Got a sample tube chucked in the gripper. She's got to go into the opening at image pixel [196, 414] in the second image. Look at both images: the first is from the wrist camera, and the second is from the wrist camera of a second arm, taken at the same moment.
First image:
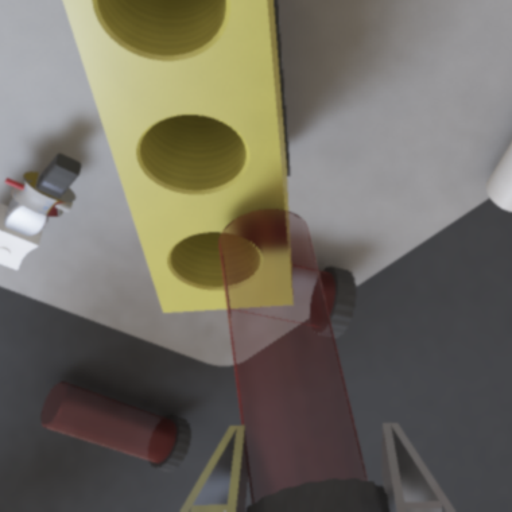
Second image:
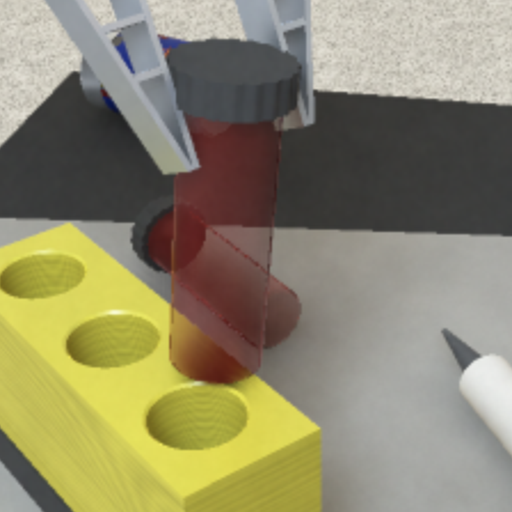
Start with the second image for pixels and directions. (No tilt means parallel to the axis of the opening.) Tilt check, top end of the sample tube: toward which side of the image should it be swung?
Left
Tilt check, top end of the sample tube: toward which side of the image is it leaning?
Right
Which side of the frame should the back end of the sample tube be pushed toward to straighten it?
Left
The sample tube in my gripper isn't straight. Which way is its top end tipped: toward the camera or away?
Away from the camera.
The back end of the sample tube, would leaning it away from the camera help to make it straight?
No
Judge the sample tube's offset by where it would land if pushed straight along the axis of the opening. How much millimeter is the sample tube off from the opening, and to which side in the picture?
5.5 mm to the right
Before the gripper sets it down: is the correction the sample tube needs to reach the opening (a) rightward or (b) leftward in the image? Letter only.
b
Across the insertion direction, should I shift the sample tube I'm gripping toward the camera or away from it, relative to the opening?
I should shift it toward the camera.
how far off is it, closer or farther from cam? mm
farther, 17.7 mm
